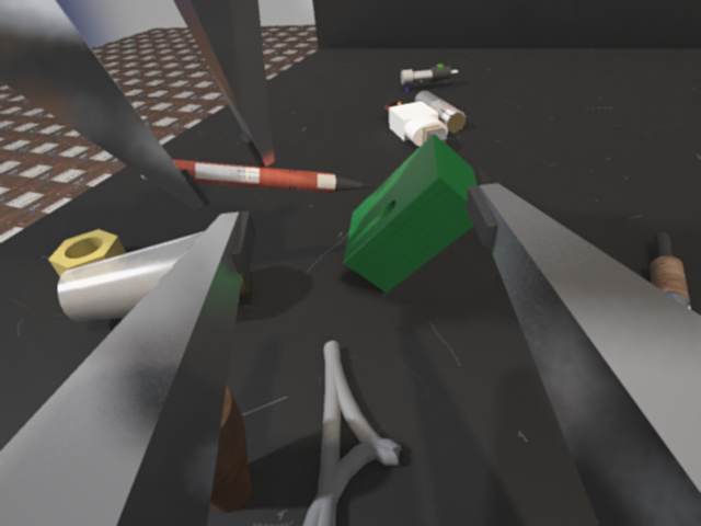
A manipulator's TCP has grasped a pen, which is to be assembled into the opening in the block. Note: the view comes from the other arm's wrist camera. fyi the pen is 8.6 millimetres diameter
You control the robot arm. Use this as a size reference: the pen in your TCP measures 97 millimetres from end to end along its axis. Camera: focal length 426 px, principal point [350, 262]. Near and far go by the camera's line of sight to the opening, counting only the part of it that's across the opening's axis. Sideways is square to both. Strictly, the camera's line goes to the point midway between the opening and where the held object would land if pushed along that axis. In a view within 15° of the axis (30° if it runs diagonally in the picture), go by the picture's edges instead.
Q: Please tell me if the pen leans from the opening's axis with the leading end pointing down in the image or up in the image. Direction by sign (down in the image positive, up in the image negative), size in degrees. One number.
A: -31
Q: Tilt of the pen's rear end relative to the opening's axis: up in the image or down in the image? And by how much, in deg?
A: 31° down
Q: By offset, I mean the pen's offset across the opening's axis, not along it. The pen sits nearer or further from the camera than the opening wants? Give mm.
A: Further, 5.3 mm.
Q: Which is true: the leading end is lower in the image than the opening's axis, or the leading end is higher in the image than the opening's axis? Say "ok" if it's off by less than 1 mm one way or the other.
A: higher
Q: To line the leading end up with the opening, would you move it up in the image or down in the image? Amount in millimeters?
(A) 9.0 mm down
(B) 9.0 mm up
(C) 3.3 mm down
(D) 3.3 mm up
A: C
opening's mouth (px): [388, 209]
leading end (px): [370, 186]
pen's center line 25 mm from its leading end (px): [318, 182]
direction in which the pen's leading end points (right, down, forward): [0.95, 0.02, 0.31]
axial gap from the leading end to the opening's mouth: 11.9 mm
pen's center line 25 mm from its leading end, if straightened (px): [328, 152]
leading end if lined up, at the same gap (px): [368, 194]
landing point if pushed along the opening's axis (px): [389, 201]
